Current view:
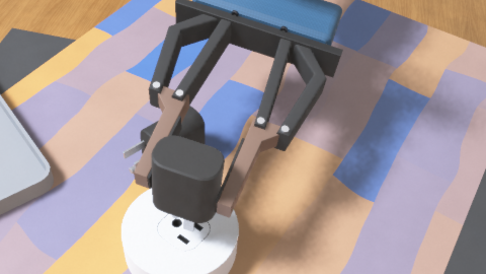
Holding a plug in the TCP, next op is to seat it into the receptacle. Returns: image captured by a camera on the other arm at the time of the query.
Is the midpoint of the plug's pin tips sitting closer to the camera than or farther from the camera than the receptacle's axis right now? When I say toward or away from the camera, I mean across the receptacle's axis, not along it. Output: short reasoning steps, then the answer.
Tip at [184, 218], receptacle at [183, 228]
Gap along the axis ≈ 13.2 mm
Pushed straight in, it lands at [184, 230]
Its miss has a component of 2.8 px closer to the camera
Scale that way ≈ 1.35 px/mm
Offset = 2.8 / 1.35 = 2.1 mm
Answer: Closer

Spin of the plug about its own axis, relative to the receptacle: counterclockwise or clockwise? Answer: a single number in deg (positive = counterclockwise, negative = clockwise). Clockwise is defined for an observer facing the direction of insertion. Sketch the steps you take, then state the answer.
Across its tip, its midline runs from [171, 214] to [197, 223]
Matched to the receptacle, that would run from [174, 211] to [194, 226]
So it's rolled about 19° counterclockwise
Answer: +19

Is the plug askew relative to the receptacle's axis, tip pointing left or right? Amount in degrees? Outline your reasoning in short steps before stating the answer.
Tip at [184, 218]
50 mm back along its center line: [187, 166]
If it were straight, that would be at [183, 166]
The difference has a component of 4.2 px right
At about 1.88 px/mm, that's 4.2 / 1.88 = 2.2 mm
Its rear end leans asin(2.2 / 50) = 3° that way, so its tip points left
Answer: Left, 3°
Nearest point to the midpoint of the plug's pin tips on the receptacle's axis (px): [183, 216]
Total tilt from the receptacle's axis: 3°
